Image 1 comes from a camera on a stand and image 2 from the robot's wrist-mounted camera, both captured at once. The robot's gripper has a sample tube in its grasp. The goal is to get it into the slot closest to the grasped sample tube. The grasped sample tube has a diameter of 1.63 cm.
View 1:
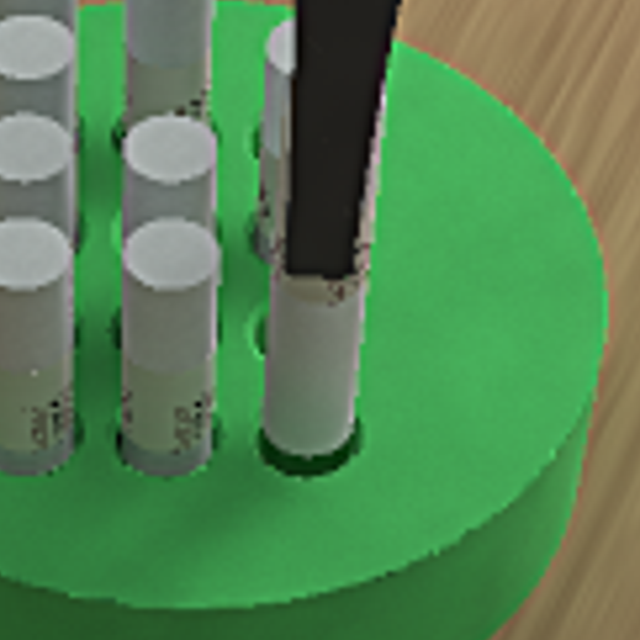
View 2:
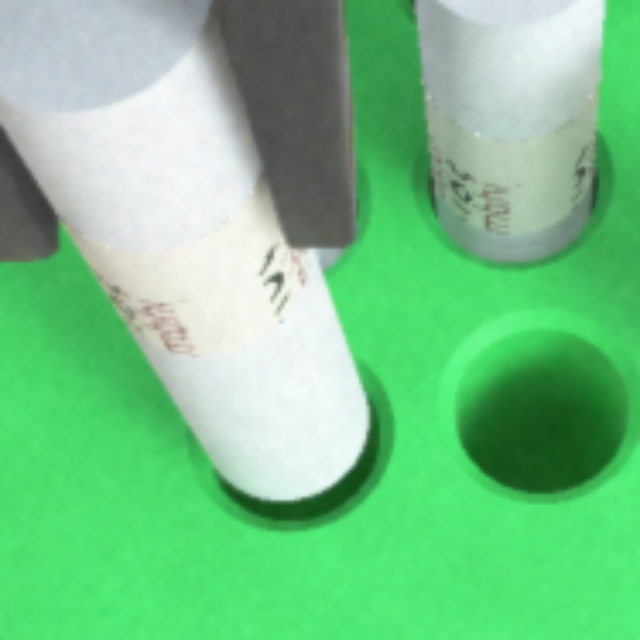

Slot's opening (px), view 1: [305, 434]
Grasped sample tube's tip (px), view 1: [306, 424]
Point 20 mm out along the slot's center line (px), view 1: [312, 356]
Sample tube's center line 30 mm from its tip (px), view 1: [316, 310]
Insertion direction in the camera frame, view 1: [0.01, 0.53, 0.85]
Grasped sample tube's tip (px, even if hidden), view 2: [286, 424]
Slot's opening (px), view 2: [290, 432]
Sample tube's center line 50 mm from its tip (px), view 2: [183, 209]
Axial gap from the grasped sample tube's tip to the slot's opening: 2.8 mm
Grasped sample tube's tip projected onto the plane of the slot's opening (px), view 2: [290, 433]
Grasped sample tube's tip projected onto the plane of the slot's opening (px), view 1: [306, 434]

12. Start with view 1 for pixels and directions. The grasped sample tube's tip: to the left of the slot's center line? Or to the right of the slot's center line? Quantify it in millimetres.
Right, 0.1 mm

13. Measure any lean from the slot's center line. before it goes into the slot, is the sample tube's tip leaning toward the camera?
no
